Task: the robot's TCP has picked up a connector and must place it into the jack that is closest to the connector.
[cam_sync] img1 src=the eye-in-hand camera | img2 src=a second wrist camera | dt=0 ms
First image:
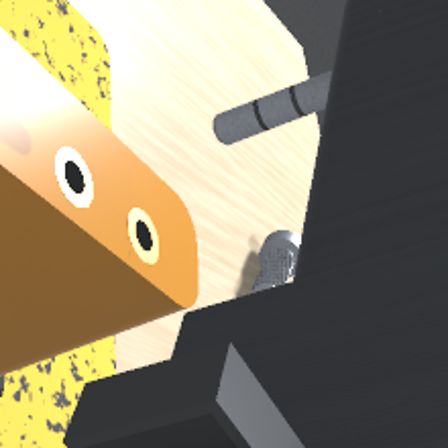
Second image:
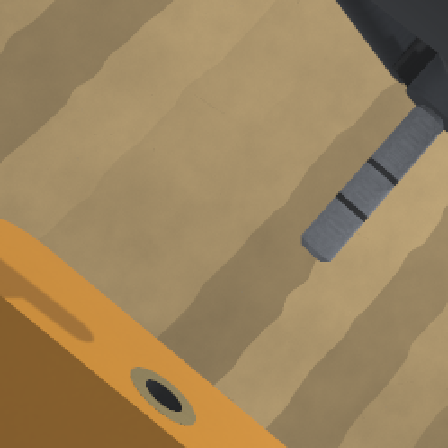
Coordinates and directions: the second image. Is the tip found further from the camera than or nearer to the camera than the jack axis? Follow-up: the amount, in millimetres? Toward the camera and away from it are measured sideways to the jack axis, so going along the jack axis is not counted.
further, 1 mm
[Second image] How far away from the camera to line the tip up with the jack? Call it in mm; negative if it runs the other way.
-1
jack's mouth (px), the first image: (74, 177)
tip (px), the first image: (217, 131)
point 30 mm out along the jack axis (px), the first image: (215, 123)
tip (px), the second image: (311, 253)
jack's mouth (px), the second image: (163, 395)
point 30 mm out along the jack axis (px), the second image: (303, 237)
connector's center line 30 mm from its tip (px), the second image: (433, 113)
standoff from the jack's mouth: 29 mm
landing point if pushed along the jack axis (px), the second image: (178, 406)
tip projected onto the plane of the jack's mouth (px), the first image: (82, 183)
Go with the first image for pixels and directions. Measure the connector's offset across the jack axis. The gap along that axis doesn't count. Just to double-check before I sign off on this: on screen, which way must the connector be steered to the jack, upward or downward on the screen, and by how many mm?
Upward, 2 mm
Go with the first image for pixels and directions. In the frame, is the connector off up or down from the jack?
down
